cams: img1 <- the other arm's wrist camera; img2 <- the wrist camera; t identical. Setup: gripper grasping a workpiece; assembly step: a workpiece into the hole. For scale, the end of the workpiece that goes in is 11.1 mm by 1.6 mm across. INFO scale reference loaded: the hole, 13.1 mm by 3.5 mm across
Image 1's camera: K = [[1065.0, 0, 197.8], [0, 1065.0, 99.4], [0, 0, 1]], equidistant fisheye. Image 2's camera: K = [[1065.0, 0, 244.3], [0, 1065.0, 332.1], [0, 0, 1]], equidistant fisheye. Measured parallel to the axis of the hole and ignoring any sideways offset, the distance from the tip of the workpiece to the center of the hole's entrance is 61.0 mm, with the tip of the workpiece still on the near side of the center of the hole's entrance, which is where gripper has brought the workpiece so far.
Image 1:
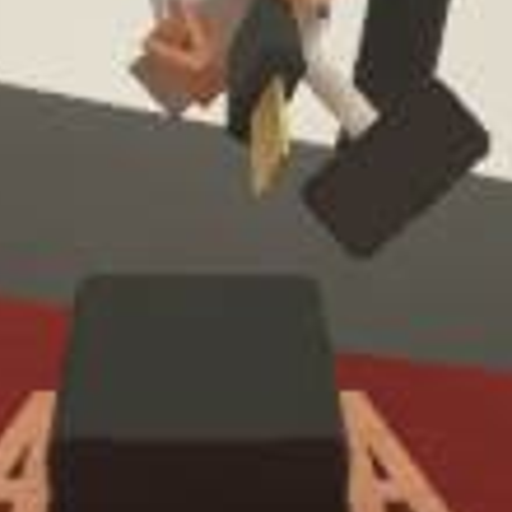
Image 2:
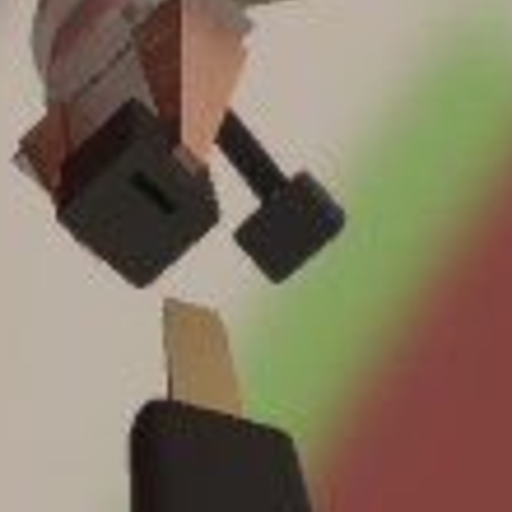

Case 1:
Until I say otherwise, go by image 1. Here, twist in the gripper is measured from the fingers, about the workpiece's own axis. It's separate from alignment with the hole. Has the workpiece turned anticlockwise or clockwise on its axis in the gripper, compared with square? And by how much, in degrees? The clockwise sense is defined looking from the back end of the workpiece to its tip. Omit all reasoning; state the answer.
clockwise, 21°

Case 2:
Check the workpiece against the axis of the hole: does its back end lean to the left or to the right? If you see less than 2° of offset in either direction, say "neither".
neither

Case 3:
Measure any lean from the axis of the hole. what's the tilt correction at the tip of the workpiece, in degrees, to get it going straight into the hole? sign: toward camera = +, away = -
-3°

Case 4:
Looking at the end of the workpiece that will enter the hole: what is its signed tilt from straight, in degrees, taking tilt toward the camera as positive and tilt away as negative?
3°

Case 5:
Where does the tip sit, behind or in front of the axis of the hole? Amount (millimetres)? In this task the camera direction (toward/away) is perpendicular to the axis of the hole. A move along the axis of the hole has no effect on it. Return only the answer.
behind, 1.5 mm

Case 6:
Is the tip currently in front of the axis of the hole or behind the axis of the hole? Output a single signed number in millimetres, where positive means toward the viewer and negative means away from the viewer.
-1.5

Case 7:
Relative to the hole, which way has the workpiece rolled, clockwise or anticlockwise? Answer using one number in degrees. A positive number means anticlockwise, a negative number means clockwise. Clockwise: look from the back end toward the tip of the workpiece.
26

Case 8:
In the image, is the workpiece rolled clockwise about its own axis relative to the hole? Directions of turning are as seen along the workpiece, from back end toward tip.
no
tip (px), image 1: (272, 176)
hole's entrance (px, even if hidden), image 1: (252, 387)
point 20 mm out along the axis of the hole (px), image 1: (246, 300)
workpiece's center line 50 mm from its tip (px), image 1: (264, 85)
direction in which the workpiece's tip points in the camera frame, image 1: [-0.03, 0.32, -0.95]
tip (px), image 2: (191, 305)
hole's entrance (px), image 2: (153, 193)
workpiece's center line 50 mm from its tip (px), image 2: (216, 468)
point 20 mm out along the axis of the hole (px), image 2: (157, 231)
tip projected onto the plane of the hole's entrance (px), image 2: (171, 173)
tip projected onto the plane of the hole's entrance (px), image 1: (303, 391)
